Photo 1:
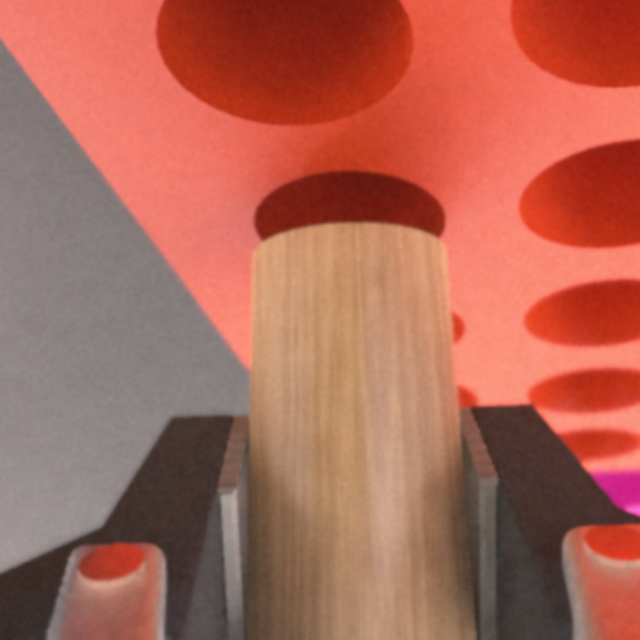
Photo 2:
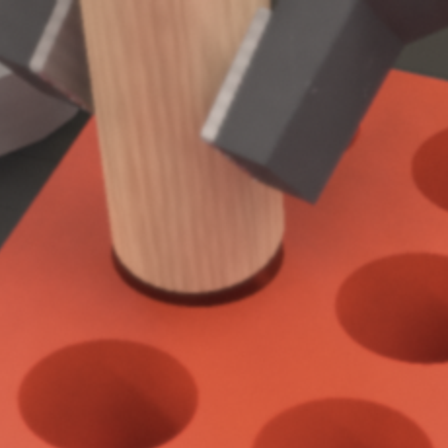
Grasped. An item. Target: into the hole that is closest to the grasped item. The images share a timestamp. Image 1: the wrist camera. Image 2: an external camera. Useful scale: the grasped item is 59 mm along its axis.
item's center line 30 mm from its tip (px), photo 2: (180, 53)
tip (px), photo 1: (349, 257)
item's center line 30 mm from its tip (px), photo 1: (358, 547)
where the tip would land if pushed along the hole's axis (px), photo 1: (349, 225)

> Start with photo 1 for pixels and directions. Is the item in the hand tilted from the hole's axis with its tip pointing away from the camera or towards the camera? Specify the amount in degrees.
towards, 11°

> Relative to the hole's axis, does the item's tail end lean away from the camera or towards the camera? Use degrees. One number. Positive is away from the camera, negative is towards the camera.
+11

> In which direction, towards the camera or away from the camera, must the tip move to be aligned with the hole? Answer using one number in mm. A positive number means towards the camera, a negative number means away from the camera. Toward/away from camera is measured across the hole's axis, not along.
0.0
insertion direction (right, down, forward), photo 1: [0.01, -0.83, 0.55]
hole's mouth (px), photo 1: (349, 225)
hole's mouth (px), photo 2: (197, 252)

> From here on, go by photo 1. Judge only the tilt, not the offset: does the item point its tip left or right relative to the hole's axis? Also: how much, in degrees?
left, 2°

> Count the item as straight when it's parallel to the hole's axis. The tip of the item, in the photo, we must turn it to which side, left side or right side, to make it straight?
right
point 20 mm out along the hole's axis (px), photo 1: (349, 393)
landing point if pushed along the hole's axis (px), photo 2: (197, 252)
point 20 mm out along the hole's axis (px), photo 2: (198, 122)
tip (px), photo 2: (197, 226)
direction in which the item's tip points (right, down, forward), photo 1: [-0.02, -0.92, 0.39]

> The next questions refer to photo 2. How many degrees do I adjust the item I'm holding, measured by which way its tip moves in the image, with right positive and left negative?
-4°

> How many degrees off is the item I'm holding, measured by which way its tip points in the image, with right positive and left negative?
4°
